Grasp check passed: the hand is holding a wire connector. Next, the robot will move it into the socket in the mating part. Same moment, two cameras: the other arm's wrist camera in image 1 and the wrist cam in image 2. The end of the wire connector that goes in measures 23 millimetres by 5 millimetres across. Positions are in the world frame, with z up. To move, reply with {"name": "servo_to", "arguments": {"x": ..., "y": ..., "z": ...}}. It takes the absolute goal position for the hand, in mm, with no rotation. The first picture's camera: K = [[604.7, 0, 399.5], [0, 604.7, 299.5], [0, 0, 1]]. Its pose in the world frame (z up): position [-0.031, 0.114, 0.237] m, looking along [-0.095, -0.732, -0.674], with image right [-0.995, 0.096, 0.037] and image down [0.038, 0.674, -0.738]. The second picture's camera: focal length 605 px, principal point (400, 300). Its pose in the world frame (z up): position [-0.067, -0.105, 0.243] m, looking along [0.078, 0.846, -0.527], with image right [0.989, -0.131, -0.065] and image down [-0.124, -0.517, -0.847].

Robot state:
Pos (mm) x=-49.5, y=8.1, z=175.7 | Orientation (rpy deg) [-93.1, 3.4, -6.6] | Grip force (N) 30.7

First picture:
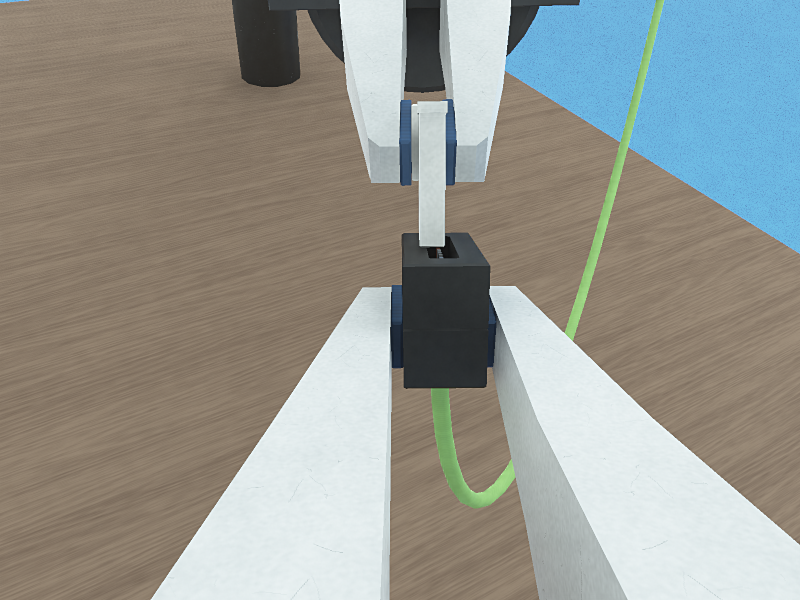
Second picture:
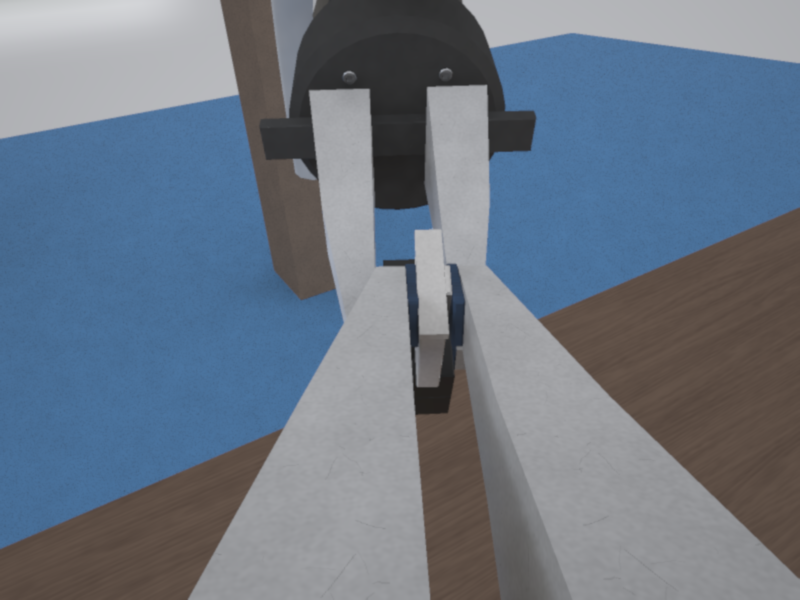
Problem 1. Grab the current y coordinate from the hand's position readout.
8.1
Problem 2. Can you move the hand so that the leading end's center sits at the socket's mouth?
{"name": "servo_to", "arguments": {"x": -50.2, "y": 15.4, "z": 179.0}}
